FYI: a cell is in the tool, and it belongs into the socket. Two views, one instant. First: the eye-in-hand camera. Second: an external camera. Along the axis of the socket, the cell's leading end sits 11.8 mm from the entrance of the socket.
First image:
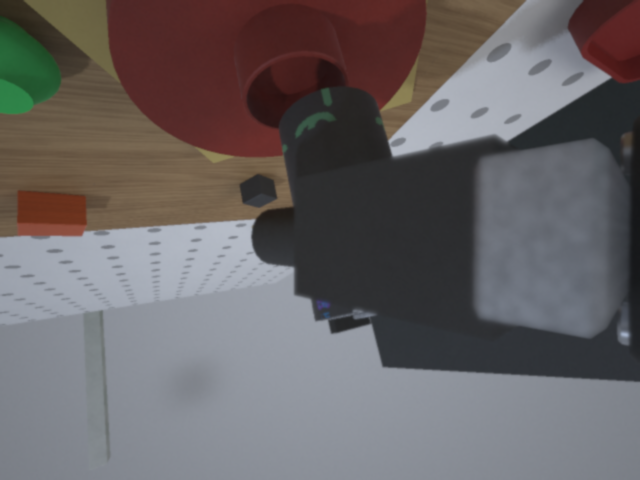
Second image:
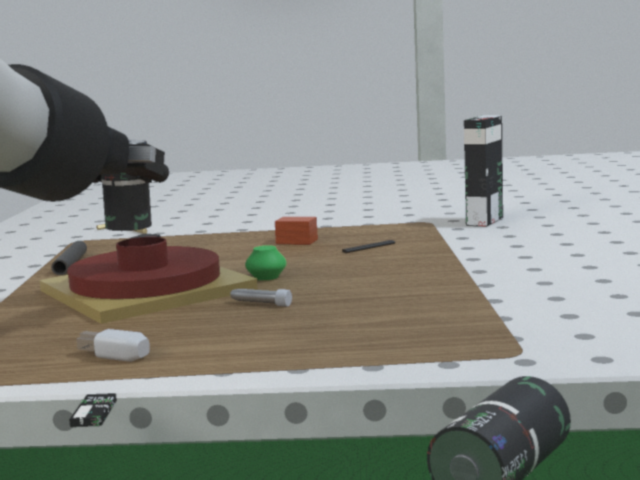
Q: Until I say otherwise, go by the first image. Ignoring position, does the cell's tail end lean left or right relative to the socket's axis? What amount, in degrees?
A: 1° left
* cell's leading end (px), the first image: (328, 123)
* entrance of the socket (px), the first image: (297, 98)
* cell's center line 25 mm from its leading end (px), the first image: (345, 192)
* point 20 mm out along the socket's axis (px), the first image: (309, 150)
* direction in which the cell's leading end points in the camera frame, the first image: [-0.20, -0.95, 0.25]
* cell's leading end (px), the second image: (128, 226)
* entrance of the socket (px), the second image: (141, 241)
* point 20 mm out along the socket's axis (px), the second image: (138, 214)
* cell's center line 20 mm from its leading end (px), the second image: (126, 199)
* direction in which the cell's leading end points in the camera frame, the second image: [0.02, 0.98, 0.21]
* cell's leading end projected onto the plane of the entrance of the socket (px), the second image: (130, 243)
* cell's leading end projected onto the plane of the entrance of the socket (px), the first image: (320, 93)
